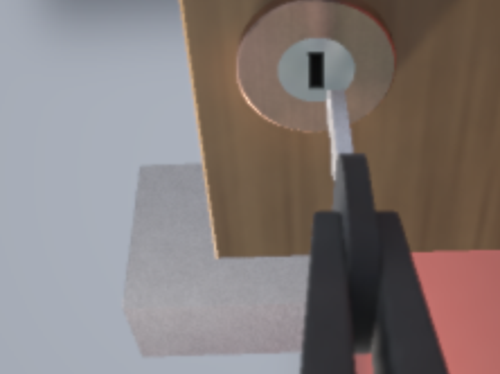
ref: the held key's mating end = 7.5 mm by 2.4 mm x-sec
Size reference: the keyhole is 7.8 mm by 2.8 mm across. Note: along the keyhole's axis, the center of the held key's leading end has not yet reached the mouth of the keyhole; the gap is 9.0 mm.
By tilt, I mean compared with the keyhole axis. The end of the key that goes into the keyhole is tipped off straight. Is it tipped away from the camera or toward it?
toward

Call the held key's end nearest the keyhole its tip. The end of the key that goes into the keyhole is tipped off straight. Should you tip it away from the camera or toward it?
away
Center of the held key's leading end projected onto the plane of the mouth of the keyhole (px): (331, 65)
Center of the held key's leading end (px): (334, 96)
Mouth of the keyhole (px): (316, 70)
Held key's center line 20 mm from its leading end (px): (344, 181)

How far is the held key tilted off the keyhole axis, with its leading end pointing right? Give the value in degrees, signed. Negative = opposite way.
-1
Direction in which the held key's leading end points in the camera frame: [-0.03, -0.70, 0.72]

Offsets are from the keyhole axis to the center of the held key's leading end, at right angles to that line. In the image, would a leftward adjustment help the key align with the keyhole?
Yes

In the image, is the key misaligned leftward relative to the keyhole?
No
